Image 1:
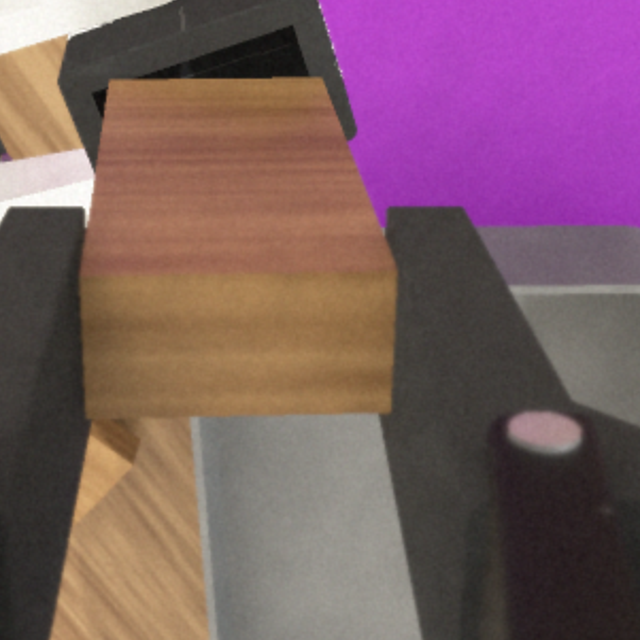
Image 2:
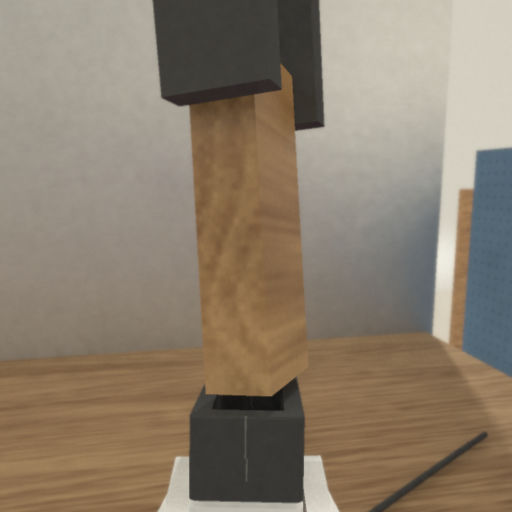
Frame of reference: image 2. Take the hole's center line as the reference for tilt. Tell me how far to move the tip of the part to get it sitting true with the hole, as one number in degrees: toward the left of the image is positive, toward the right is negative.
4.1°
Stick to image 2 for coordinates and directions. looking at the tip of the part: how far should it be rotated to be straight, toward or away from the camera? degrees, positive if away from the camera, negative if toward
+2.5°
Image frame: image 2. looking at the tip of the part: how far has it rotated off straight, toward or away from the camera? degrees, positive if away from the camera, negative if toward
-2.5°
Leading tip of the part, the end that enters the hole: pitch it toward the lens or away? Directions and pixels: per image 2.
Away
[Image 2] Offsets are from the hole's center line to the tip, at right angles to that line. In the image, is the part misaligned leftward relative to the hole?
No
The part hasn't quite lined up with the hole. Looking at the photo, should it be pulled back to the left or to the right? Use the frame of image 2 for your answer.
It should be pulled back to the left.
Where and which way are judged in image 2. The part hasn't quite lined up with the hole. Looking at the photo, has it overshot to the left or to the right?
It has overshot to the right.
